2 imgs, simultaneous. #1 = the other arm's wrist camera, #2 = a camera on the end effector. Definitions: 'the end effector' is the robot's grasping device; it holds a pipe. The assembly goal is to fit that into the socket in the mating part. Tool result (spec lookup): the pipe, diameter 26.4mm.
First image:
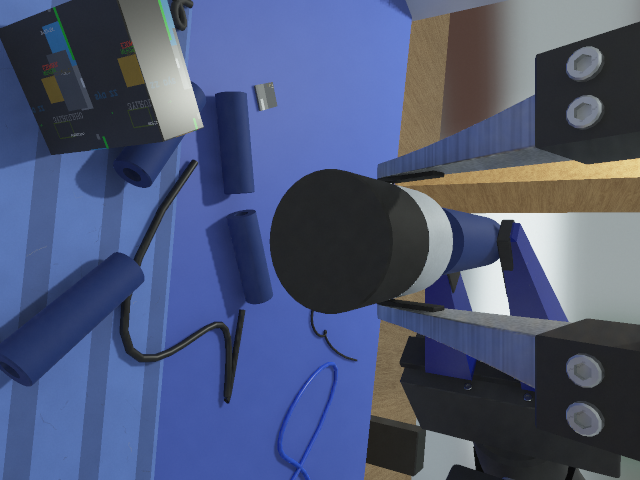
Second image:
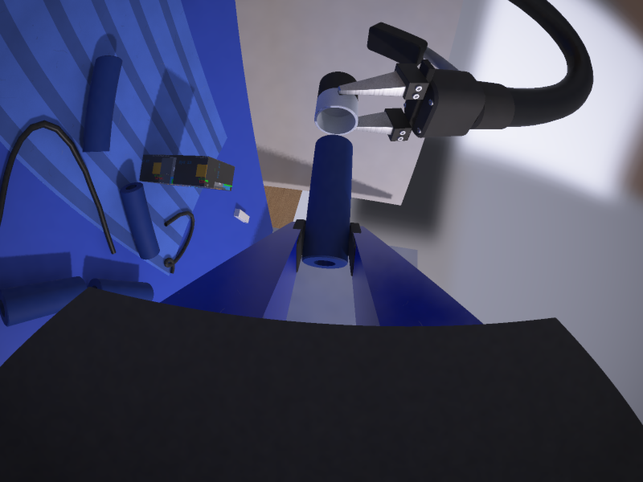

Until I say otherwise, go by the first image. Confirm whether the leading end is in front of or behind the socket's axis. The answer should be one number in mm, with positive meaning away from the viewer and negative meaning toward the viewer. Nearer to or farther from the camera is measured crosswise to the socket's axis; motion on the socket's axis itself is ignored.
0.2
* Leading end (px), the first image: [427, 241]
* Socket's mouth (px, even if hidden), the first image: [400, 241]
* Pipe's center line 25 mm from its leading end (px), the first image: [447, 241]
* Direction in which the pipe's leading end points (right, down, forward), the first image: [-0.55, 0.00, -0.84]
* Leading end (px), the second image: [334, 147]
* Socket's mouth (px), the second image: [336, 121]
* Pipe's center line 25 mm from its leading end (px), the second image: [331, 176]
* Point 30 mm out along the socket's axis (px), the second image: [333, 151]
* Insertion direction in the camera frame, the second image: [0.08, -0.94, 0.33]
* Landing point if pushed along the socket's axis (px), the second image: [335, 121]
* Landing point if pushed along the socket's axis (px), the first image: [399, 241]
